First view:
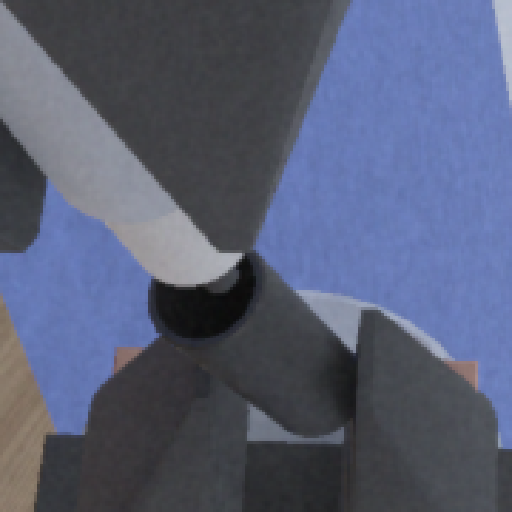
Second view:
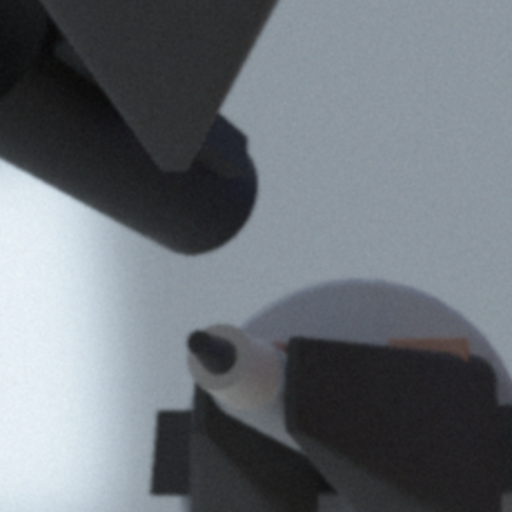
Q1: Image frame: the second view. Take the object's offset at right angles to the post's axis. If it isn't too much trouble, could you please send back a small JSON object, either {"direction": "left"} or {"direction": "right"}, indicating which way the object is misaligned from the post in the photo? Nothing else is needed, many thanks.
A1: {"direction": "right"}
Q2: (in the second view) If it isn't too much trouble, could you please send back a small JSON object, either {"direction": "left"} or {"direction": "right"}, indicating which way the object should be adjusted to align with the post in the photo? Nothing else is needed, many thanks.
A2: {"direction": "left"}
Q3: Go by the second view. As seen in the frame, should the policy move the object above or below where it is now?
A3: Below
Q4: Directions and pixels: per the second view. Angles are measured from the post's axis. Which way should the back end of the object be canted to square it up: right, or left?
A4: It should be canted right.
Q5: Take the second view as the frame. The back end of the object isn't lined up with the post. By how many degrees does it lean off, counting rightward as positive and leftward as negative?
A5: -10°
